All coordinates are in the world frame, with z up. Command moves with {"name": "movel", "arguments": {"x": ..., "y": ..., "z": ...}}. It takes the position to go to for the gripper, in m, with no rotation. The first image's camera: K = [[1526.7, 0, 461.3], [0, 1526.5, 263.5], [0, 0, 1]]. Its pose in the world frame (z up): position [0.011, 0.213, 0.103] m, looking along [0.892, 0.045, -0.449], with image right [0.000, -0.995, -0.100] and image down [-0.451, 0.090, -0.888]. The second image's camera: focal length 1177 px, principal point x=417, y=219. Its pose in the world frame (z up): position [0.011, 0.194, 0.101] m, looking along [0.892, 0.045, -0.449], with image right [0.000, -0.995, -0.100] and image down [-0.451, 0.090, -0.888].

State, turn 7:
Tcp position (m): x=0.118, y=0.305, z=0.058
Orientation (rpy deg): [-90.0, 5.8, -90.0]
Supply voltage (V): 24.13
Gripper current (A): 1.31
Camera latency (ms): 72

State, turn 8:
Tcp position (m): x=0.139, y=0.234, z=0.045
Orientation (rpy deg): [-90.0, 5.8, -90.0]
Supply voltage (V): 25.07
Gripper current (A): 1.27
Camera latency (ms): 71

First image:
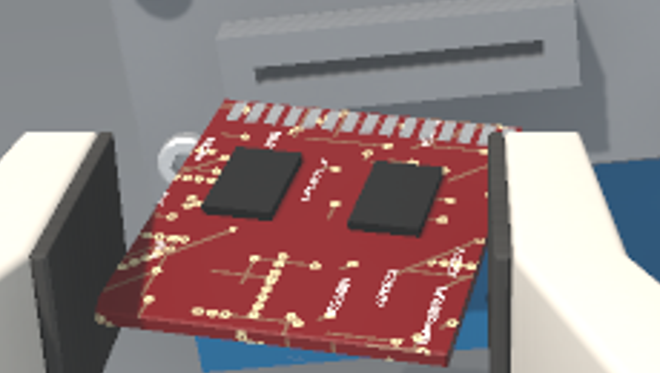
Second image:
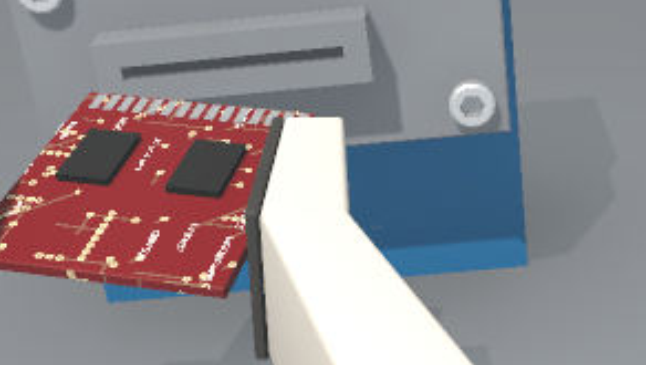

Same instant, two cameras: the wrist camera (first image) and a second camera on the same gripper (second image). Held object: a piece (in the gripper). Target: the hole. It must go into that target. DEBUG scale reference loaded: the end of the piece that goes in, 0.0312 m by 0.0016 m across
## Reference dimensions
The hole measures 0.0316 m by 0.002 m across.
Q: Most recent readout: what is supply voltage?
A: 25.07 V

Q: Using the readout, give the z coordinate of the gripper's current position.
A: 0.045 m
